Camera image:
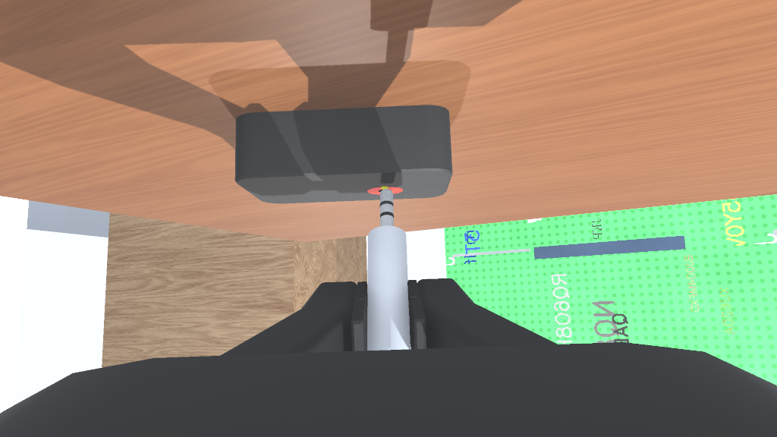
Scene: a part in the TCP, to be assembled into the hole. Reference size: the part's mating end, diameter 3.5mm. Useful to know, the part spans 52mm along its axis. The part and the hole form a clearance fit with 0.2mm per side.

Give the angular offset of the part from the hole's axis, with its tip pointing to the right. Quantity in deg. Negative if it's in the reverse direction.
1

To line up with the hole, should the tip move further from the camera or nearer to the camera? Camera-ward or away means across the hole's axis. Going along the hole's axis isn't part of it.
Further

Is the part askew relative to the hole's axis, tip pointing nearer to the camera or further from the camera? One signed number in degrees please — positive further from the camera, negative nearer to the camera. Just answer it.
25
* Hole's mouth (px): (385, 190)
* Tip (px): (386, 191)
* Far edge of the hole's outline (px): (385, 192)
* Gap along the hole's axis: 1.7 mm
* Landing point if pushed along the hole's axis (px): (386, 185)
